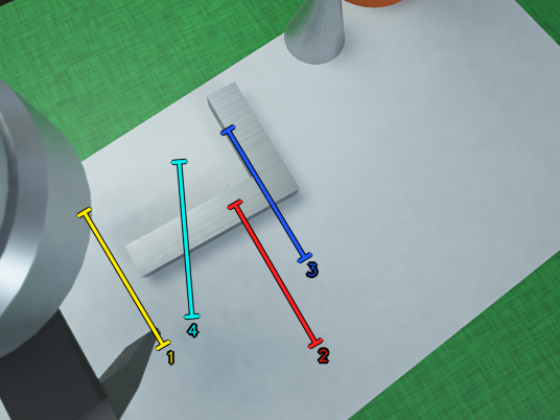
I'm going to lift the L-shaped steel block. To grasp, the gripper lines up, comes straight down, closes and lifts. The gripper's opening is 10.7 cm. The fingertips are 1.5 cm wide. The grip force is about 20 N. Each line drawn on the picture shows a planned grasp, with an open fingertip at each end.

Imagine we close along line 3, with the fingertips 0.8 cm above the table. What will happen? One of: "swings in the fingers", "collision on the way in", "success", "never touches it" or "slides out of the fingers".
collision on the way in
